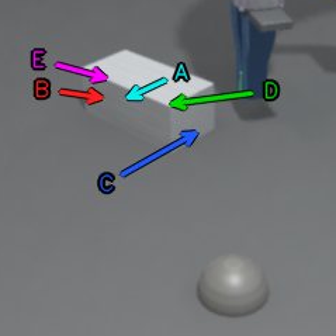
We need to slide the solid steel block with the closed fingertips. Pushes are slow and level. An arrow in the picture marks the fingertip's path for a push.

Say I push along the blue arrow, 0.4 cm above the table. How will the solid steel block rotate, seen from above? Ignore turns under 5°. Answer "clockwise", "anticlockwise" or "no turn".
anticlockwise
